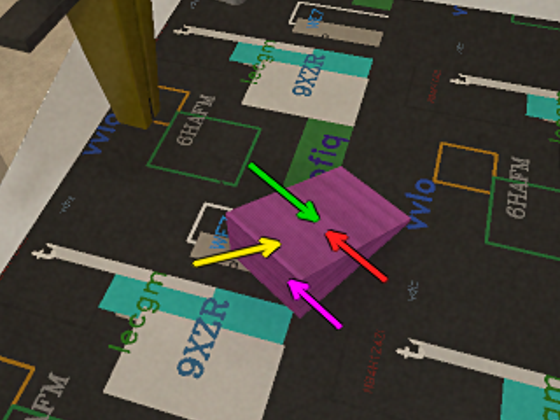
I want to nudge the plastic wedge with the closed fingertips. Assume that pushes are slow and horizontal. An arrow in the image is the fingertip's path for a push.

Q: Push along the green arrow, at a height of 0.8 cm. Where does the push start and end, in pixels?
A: From (251, 165) to (315, 218)

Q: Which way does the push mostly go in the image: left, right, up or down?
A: right

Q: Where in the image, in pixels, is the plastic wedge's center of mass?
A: (306, 237)

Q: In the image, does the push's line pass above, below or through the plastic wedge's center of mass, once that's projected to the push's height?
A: Above it

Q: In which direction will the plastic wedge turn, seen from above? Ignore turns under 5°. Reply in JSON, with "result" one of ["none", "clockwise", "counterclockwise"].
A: {"result": "clockwise"}
